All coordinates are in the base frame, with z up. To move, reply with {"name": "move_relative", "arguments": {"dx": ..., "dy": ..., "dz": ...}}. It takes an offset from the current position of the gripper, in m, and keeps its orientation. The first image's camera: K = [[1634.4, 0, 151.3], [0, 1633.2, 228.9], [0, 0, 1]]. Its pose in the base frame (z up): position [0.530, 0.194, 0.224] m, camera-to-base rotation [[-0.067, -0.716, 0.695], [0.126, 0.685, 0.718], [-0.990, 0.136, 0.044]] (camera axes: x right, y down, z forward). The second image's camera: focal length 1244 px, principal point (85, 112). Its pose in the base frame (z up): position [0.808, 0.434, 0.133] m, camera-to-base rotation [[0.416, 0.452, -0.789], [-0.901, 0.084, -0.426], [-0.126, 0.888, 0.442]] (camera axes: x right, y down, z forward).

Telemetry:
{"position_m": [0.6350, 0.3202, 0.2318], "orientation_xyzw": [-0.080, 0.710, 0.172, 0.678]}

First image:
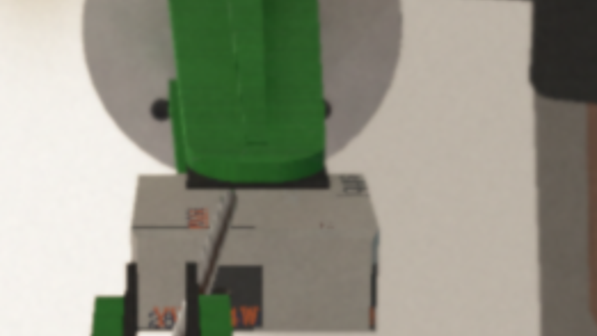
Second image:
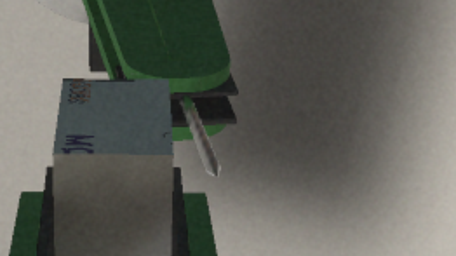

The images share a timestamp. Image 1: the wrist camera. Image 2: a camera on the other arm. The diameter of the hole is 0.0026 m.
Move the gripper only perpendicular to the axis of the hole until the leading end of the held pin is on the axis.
{"name": "move_relative", "arguments": {"dx": -0.0074, "dy": 0.0148, "dz": 0.0036}}

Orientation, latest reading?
[-0.080, 0.710, 0.172, 0.678]
